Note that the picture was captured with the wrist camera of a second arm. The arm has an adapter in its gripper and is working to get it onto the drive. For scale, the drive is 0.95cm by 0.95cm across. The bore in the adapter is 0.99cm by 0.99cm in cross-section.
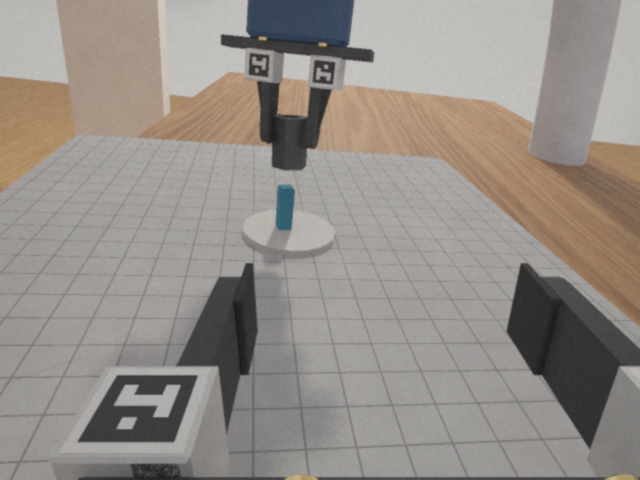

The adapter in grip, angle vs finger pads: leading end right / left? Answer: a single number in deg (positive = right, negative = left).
2
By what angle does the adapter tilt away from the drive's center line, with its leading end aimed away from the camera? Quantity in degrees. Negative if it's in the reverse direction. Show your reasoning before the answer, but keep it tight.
If it were straight, the adapter would be seen about 71° from end-on
It's seen about 77° from end-on
Its upper end leans 77 - 71 = 6° away from the camera, so its leading end points toward the camera
Answer: -6
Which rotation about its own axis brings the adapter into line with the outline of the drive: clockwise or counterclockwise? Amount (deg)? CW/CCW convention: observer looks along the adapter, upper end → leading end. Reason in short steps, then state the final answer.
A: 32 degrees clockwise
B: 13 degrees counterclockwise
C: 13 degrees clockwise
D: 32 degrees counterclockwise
Across its leading end, its midline runs from (274, 165) to (304, 168)
Matched to the drive, that would run from (274, 167) to (303, 166)
So it's rolled about 32° clockwise
Answer: D
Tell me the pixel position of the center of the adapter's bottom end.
(289, 166)
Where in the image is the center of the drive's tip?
(286, 186)
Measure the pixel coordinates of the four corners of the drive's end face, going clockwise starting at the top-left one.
(279, 184), (290, 184), (294, 188), (282, 189)
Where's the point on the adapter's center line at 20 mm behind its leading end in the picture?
(290, 134)
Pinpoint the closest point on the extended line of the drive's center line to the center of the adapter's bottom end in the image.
(288, 165)
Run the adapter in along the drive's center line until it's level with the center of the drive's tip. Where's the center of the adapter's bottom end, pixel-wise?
(287, 188)
